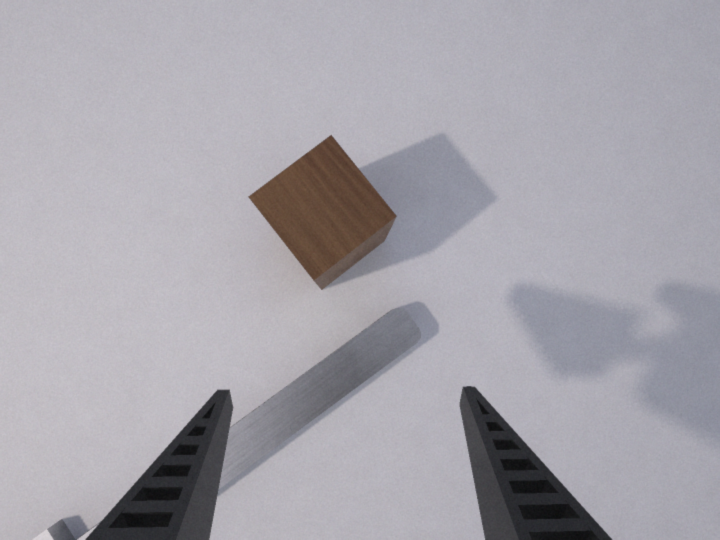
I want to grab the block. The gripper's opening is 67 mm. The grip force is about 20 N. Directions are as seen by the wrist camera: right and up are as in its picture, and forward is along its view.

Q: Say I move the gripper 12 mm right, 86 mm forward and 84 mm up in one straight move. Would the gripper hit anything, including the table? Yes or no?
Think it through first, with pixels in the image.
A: Path of the gripper's tip: [347, 397] to [377, 170]
Height above the table: 128 mm to 52 mm
After 96 mm, a finger hits the block at [291, 210].
Answer: Yes

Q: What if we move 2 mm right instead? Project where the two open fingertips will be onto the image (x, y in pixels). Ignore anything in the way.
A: [238, 398] and [467, 395]

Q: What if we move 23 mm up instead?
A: [231, 319] and [460, 317]
